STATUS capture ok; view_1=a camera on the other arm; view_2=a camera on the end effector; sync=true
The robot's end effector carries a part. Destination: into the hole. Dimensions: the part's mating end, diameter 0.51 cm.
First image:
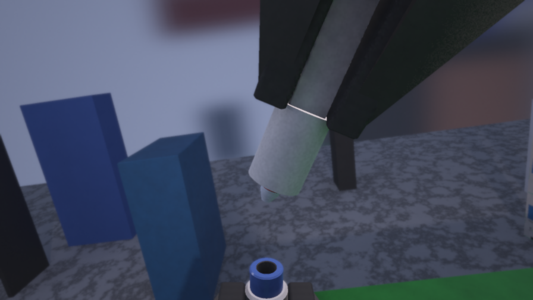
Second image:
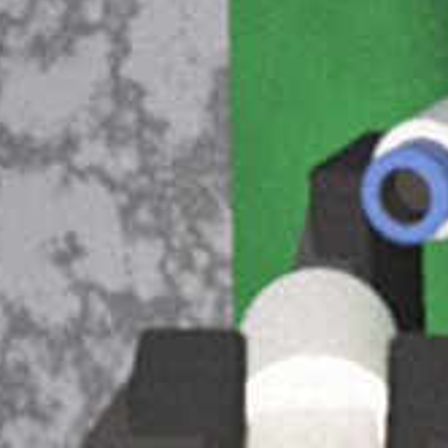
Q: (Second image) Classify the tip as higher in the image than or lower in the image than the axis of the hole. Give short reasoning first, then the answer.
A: Tip at (318, 327), hole at (404, 196)
Gap along the axis ≈ 24.1 mm
Pushed straight in, it lands at (404, 251)
Its miss has a component of 54.9 px toward the bottom of the picture
Scale that way ≈ 9.59 px/mm
Offset = 54.9 / 9.59 = 5.7 mm
Final answer: Lower
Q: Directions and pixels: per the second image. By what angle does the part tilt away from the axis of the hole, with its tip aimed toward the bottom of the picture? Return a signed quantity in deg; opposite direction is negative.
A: 0
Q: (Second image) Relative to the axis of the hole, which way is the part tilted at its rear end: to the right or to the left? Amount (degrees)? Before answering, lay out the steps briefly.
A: Tip at (318, 327)
20 mm back along its center line: (315, 425)
If it were straight, that would be at (217, 416)
The difference has a component of 91.3 px to the right
At about 12.24 px/mm, that's 91.3 / 12.24 = 7.5 mm
Its rear end leans asin(7.5 / 20) = 22° that way, so its tip points to the left
Final answer: Right, 22°
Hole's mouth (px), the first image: (266, 267)
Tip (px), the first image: (265, 200)
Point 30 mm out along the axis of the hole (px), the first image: (266, 170)
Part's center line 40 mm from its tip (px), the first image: (332, 46)
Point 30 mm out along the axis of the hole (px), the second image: (291, 282)
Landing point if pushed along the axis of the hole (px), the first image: (265, 280)
